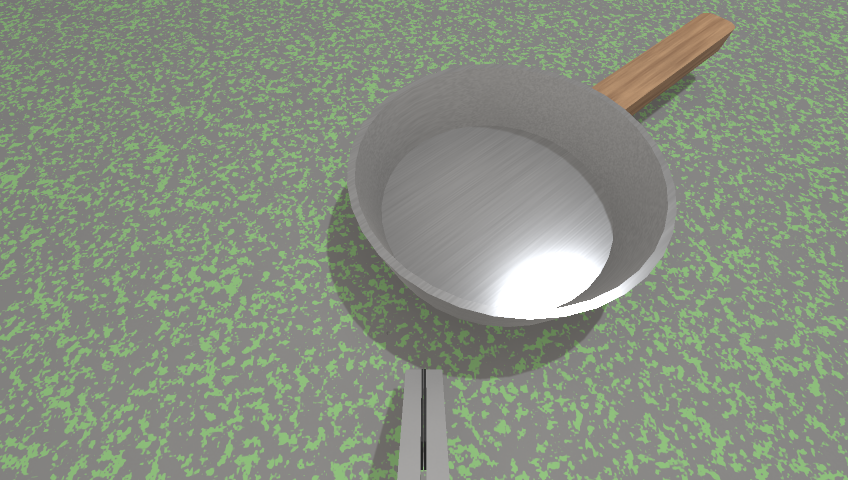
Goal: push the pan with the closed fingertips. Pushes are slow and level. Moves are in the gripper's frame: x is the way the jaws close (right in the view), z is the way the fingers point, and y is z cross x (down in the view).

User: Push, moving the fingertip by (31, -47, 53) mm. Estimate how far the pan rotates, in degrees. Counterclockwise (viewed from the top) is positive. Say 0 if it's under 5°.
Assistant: 0
